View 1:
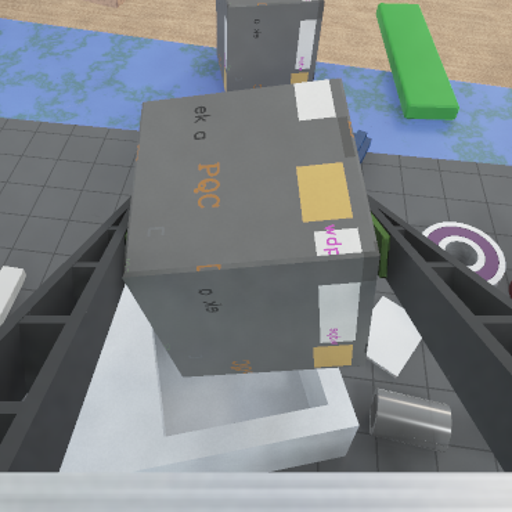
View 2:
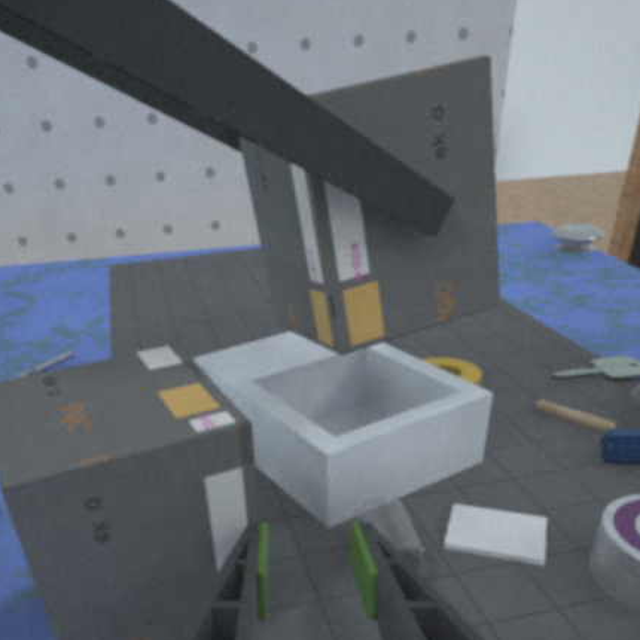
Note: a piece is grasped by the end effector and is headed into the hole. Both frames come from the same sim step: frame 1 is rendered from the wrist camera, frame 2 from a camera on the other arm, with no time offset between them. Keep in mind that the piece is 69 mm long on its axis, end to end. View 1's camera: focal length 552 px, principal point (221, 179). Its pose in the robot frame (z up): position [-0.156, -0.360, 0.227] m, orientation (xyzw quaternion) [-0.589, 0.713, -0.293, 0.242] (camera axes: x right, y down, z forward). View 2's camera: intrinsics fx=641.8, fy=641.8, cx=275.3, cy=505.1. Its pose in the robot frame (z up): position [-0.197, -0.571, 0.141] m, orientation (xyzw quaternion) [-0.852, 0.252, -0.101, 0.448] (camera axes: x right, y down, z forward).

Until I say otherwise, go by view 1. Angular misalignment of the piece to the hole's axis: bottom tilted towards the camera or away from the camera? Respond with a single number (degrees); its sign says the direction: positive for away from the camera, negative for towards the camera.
+7
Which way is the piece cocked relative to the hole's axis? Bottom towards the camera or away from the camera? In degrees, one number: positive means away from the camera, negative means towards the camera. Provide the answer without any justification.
+7
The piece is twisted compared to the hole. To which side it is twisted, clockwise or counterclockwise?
Clockwise
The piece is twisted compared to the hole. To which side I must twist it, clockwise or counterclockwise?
Counterclockwise
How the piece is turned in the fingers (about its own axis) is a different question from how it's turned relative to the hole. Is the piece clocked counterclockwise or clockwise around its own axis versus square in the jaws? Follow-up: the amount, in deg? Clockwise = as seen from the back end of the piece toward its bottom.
0 degrees
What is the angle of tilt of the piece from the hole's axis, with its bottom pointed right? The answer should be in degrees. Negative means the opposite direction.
+8
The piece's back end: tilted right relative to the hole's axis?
no
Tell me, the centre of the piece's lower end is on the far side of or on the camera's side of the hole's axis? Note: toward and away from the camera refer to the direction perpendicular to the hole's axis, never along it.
far side
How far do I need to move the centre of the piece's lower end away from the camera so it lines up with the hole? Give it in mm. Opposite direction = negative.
-5.4
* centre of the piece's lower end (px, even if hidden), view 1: (266, 290)
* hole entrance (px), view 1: (230, 344)
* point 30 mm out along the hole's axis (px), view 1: (231, 301)
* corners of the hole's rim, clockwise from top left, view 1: (147, 292), (284, 270), (328, 404), (163, 437)
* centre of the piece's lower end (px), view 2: (379, 317)
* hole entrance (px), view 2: (352, 385)
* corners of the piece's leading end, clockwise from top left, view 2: (280, 326), (409, 287), (496, 306), (341, 355)
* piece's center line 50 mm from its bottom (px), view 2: (359, 161)
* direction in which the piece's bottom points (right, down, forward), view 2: [0.21, 0.85, 0.48]
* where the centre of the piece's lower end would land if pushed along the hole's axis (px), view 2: (376, 395)
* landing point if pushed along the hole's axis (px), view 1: (262, 334)
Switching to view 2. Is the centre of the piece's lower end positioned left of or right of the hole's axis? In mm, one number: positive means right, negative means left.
+9.5
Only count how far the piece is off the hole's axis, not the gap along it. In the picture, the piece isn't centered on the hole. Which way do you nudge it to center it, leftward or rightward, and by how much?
Leftward, 9.5 mm
